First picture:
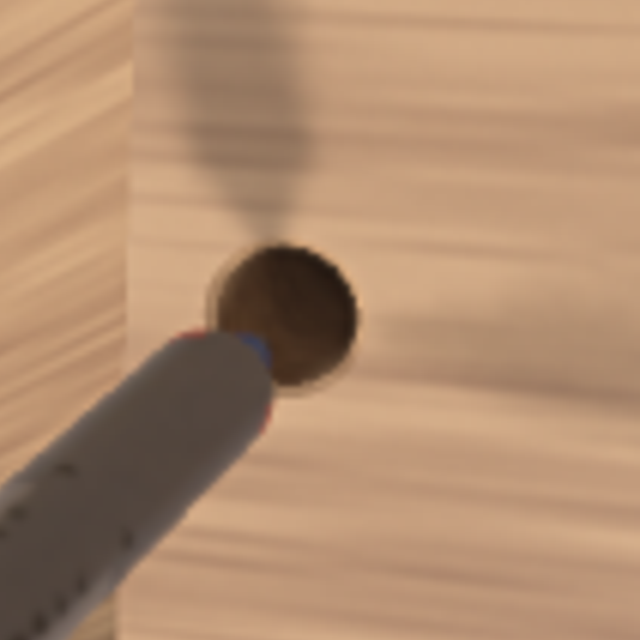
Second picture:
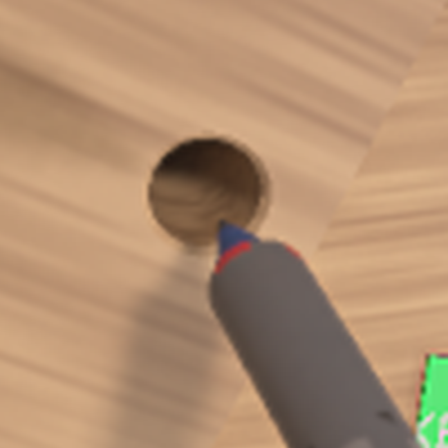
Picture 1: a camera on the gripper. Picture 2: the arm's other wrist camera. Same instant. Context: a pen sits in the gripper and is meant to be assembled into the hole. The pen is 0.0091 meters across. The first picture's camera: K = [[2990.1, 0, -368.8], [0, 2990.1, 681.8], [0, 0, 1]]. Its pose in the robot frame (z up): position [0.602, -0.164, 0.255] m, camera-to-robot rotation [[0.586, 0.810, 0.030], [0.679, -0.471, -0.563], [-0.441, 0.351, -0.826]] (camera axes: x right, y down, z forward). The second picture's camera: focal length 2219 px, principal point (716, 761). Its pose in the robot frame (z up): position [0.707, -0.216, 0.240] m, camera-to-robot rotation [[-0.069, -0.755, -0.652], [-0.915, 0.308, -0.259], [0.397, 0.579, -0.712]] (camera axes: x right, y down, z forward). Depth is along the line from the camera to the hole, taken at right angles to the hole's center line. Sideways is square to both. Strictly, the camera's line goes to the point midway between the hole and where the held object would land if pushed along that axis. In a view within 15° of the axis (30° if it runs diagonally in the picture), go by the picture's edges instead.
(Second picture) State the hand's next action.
It's lined up and straight, so guide it straight in.
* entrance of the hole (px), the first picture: (284, 318)
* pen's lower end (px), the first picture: (262, 342)
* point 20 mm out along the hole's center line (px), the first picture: (207, 392)
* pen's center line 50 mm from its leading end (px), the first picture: (30, 563)
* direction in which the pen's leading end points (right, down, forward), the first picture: [0.44, -0.35, 0.83]
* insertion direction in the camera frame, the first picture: [0.44, -0.35, 0.83]
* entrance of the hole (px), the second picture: (207, 195)
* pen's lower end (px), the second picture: (222, 224)
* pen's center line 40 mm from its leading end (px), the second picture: (344, 431)
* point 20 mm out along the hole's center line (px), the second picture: (260, 287)
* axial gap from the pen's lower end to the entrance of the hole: 6.6 mm
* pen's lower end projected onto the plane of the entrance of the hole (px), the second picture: (205, 195)
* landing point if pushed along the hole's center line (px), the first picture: (286, 319)
